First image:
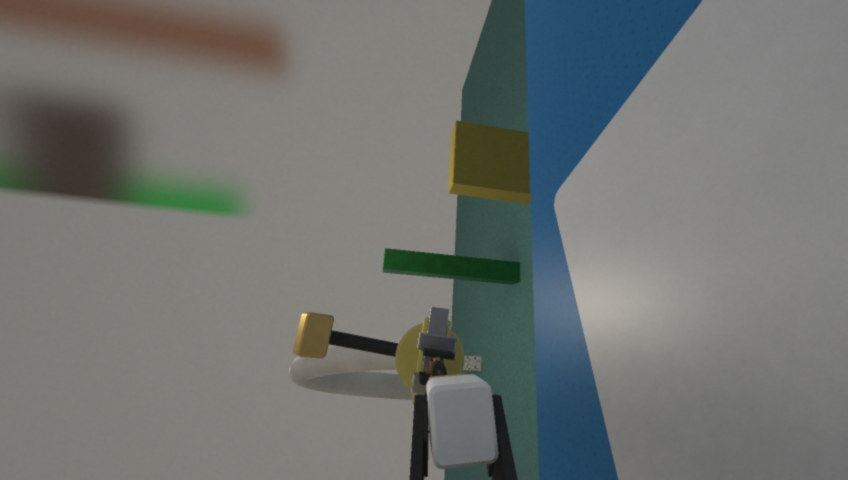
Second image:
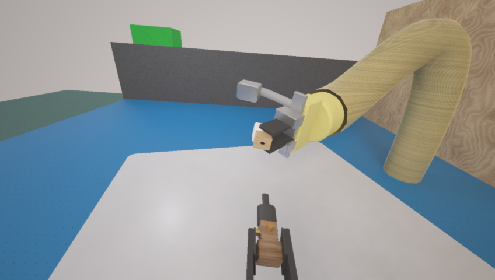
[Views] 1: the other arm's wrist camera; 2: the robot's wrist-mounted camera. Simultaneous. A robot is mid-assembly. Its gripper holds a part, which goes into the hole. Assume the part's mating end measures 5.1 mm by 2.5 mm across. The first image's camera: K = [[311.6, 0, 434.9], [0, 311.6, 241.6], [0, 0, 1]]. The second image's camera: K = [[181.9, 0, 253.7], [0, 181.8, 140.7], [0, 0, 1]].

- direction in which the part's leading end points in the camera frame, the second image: [0.01, -0.50, 0.86]
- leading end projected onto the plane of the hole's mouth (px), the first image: (457, 400)
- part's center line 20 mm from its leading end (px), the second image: (266, 217)
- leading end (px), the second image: (265, 194)

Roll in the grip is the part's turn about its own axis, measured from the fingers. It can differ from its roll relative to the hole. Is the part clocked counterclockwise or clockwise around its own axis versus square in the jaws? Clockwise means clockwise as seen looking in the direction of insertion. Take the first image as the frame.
clockwise

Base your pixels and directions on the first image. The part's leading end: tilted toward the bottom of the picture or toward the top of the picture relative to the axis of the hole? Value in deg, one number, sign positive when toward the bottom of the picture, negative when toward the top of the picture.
0
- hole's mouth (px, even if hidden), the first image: (450, 400)

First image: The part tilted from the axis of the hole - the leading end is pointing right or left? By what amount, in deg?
0°
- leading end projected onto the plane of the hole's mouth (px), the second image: (262, 145)

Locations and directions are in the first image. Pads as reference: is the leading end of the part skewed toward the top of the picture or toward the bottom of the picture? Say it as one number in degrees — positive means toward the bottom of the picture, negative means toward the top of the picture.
0

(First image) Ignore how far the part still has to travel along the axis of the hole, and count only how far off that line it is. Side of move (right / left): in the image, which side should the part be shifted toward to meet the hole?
Left

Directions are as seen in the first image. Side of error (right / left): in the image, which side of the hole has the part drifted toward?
Right
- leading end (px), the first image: (441, 375)
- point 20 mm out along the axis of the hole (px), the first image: (445, 390)
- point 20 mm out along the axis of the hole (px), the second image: (263, 153)
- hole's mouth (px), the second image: (262, 143)
